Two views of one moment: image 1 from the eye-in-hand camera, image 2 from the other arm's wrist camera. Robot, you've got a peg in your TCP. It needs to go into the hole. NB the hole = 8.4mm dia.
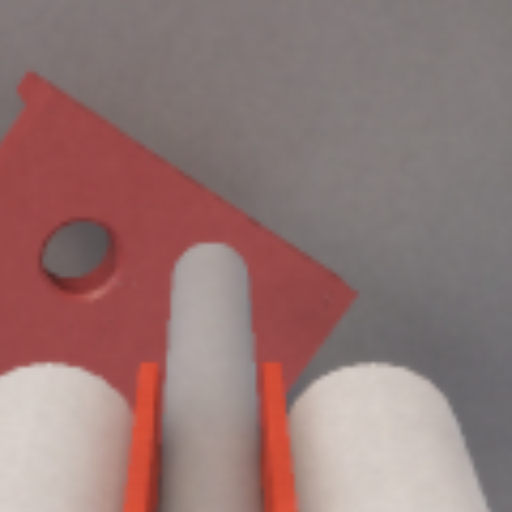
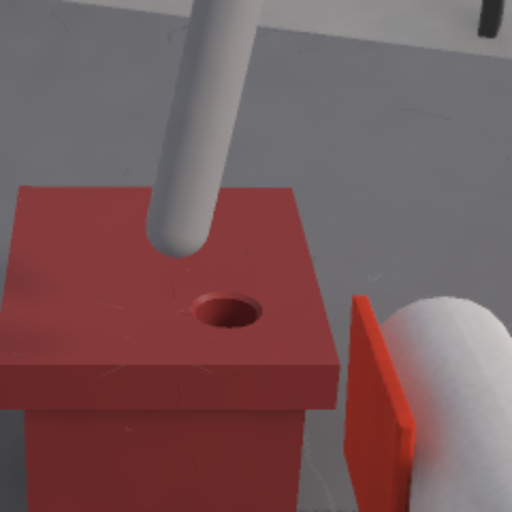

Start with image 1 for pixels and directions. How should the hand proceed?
Tilt the peg's back end 13.9° to the right, pivoting on its leading end. Move the peg 11.5 mm to the left and 2.1 mm toward the bottom of the picture. Then guide it straight in.
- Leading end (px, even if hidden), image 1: (210, 268)
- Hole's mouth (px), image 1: (82, 260)
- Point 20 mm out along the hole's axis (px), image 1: (115, 319)
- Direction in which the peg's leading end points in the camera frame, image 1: [0.00, -0.37, 0.93]
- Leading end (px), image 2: (170, 255)
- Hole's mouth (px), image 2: (226, 309)
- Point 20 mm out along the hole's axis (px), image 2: (233, 172)
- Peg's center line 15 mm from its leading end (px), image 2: (197, 138)
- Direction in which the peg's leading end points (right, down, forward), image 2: [-0.21, 0.92, 0.34]
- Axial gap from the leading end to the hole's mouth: 12.6 mm
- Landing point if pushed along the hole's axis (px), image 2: (168, 342)
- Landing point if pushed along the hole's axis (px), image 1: (183, 235)
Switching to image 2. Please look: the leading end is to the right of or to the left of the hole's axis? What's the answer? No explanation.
Left
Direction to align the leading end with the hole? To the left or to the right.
Right
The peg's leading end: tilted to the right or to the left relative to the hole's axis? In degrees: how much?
10.2° left
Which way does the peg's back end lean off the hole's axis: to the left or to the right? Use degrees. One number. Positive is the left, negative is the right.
-10.2
